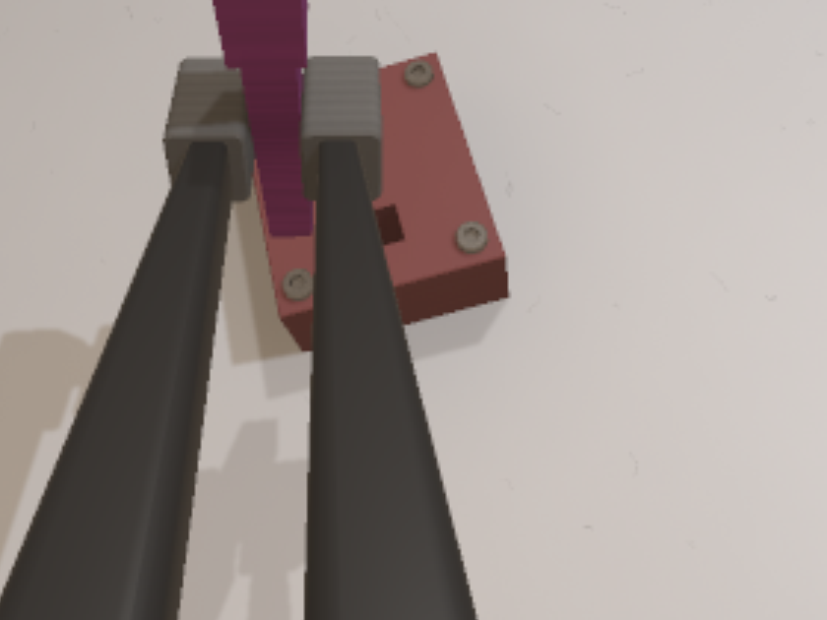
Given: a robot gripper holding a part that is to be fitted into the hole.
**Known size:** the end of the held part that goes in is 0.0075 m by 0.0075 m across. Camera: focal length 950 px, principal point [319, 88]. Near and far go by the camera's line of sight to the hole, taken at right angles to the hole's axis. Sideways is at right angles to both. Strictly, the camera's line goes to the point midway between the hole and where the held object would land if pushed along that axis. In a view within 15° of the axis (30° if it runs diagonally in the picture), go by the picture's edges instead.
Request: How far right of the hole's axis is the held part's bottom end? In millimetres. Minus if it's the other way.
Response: -15.2
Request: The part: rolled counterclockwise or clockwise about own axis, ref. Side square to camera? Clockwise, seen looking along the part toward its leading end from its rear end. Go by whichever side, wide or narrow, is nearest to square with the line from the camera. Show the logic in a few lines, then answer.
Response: Across its leading end, its midline runs from [270, 217] to [312, 217]
Square to the camera, that would run from [271, 220] to [312, 215]
So it's rolled about 8° clockwise
Answer: clockwise
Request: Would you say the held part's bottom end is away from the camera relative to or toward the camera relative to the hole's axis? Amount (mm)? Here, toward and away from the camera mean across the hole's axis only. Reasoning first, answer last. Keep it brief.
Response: Leading end at [291, 217], hole at [380, 226]
Gap along the axis ≈ 33.4 mm
Pushed straight in, it lands at [326, 284]
Its miss has a component of 31.8 px toward the camera
Scale that way ≈ 4.4 px/mm
Offset = 31.8 / 4.4 = 7.2 mm
Answer: toward, 7.2 mm
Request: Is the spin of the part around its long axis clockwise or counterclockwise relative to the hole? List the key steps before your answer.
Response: Across its leading end, its midline runs from [270, 217] to [312, 217]
Matched to the hole, that would run from [271, 221] to [312, 213]
So it's rolled about 12° clockwise
Answer: clockwise
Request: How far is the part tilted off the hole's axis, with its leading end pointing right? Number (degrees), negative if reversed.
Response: -9
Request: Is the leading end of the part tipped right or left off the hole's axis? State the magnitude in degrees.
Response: left, 9°
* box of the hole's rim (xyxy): [356, 204, 404, 250]
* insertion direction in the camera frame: [0.19, 0.53, 0.83]
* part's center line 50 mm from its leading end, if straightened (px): [212, 64]
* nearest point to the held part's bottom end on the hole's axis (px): [355, 152]
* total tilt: 9°
